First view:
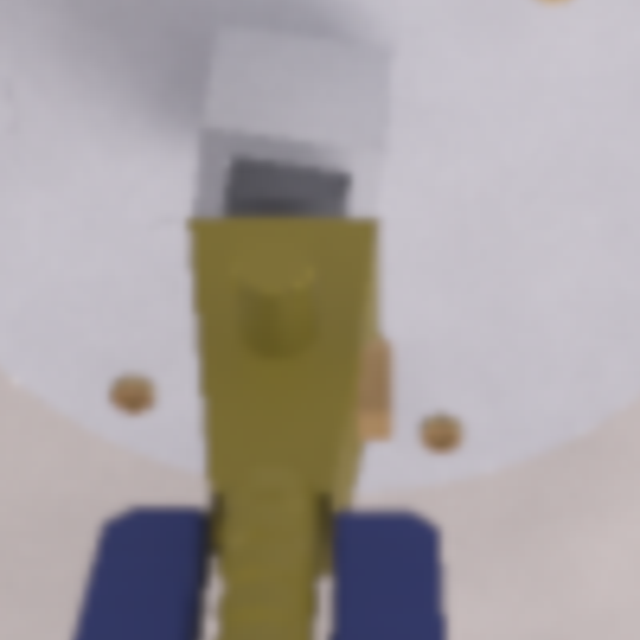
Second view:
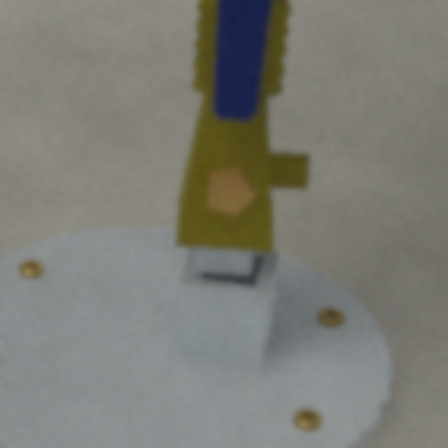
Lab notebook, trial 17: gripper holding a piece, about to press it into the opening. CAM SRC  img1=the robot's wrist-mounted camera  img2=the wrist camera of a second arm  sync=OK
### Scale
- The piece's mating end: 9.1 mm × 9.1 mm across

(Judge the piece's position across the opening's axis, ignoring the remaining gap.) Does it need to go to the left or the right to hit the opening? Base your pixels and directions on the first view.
left
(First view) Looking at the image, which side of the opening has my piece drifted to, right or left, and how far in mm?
Right, 0.8 mm
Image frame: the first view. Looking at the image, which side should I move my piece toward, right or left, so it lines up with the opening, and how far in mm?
Left, 0.8 mm
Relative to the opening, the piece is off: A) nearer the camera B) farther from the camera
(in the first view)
B
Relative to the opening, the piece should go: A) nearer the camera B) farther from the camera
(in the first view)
A
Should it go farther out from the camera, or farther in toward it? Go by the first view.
Farther in toward the camera, 1.4 mm.
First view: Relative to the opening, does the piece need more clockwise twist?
Yes.
